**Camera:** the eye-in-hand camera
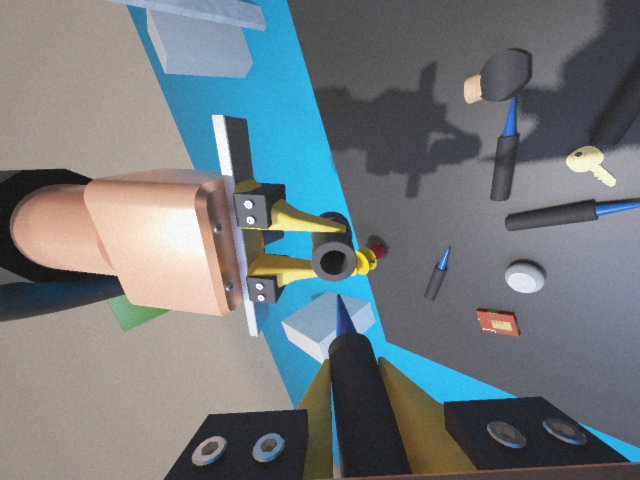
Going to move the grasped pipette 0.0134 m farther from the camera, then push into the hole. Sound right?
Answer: Not yet. That move goes the wrong way. Tilt the grasped pipette's back end 4 degrees left, pivoting on its tip. Move the grasped pipette 0.0134 m closer to the camera. Then guide it straight in.
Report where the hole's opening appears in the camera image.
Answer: (334, 262)
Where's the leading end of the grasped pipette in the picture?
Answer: (338, 295)
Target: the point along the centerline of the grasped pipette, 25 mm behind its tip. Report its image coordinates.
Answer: (346, 334)
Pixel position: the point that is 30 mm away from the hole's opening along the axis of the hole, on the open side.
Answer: (337, 302)
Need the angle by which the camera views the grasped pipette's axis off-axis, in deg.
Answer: 36
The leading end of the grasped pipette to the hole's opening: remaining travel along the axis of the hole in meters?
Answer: 0.0089 m
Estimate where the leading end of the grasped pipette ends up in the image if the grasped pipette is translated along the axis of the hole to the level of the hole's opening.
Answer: (337, 284)
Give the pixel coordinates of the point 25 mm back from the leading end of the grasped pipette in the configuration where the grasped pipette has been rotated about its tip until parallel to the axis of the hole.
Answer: (342, 336)
